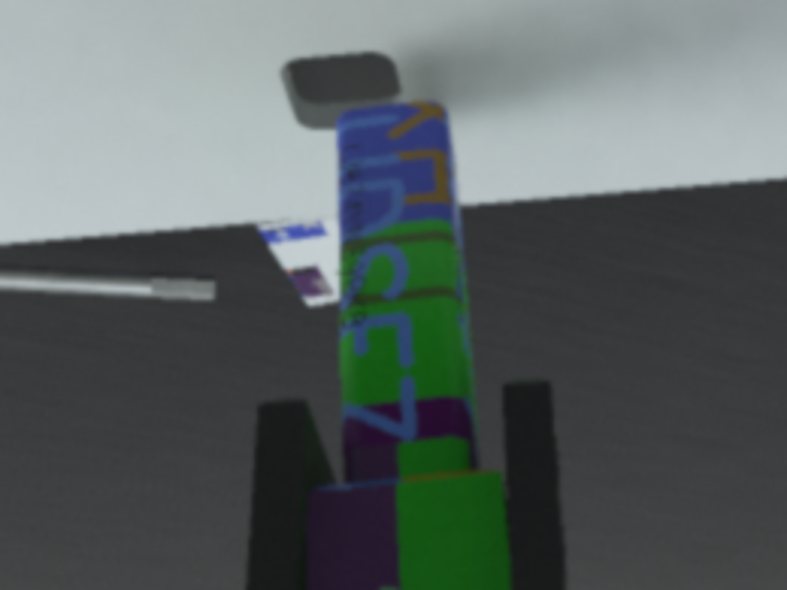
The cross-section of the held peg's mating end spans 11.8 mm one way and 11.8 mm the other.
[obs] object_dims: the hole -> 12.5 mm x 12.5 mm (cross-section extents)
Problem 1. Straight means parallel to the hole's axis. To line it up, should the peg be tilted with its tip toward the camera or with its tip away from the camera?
Tilt it 7° with its tip toward the camera.
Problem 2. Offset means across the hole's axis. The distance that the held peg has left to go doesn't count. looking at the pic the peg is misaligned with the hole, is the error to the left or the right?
to the right
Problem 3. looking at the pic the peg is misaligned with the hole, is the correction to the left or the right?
to the left
